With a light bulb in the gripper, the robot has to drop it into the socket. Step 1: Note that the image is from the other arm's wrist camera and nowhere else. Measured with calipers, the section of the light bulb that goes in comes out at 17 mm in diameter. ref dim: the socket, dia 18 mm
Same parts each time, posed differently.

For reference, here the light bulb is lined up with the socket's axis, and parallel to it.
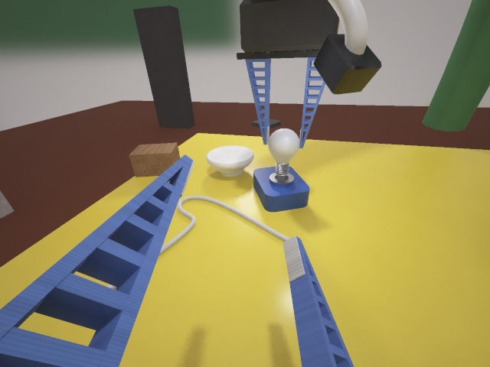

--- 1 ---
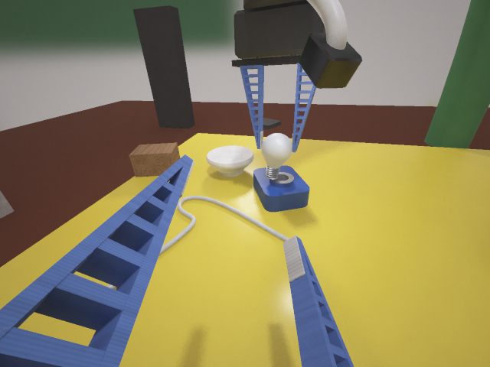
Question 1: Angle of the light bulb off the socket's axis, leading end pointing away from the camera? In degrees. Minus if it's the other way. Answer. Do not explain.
1
